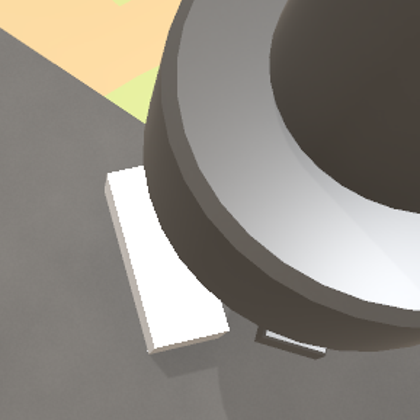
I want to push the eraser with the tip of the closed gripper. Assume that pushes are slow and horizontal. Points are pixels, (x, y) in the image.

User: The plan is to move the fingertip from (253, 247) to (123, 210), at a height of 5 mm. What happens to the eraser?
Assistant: It slides, and turns counterclockwise by about 40° (seen from above).
